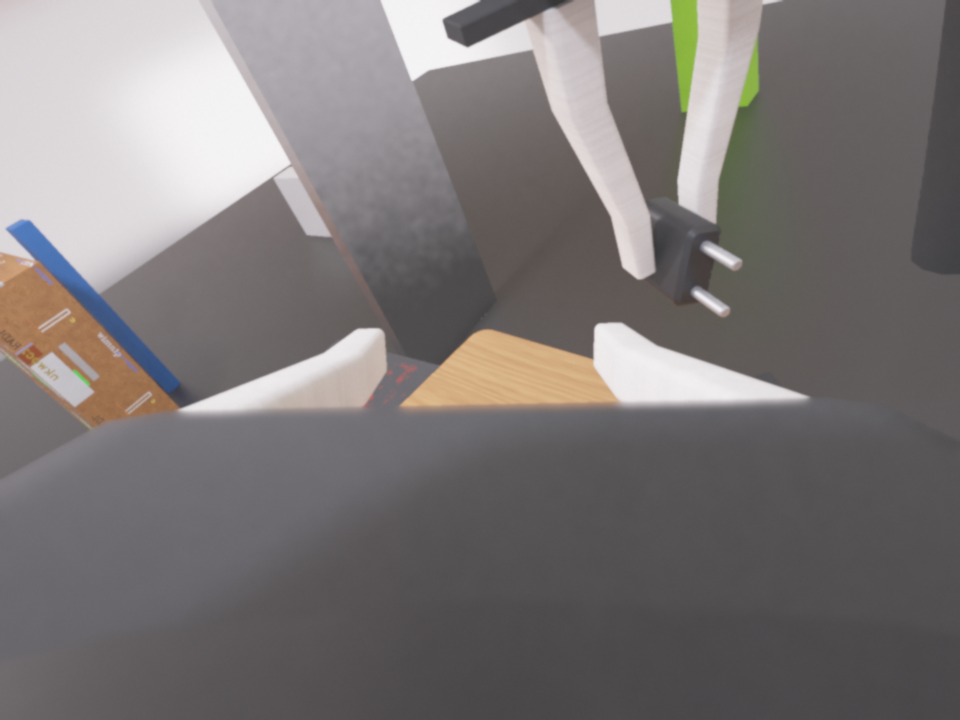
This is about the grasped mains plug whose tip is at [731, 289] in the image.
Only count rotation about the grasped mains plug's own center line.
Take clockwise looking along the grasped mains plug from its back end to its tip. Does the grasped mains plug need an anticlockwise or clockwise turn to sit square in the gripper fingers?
Clockwise
